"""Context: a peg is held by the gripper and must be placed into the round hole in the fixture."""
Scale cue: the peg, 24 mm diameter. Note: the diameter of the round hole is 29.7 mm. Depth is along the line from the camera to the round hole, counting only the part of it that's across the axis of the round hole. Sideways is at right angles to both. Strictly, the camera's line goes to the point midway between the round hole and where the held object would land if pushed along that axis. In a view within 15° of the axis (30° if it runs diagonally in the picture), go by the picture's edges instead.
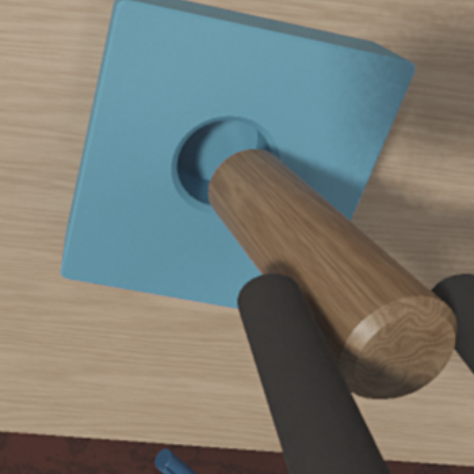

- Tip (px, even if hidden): [244, 183]
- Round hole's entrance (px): [225, 167]
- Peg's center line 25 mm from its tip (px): [282, 224]
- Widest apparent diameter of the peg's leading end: 68 px
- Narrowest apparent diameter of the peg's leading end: 56 px
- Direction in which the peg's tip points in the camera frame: [-0.19, -0.39, 0.90]
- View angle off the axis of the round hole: 27°
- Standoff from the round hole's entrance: 9.8 mm
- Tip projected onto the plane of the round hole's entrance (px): [238, 170]
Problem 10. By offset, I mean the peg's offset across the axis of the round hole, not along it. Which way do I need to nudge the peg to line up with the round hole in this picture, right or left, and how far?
Left, 3.2 mm
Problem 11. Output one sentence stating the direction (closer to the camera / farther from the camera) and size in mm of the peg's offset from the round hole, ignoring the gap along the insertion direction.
The peg is 2.7 mm farther from the camera.
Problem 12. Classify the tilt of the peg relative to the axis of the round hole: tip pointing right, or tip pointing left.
Left
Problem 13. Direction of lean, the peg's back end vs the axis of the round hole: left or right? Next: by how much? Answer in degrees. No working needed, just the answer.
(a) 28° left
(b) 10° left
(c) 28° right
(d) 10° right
d
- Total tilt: 11°
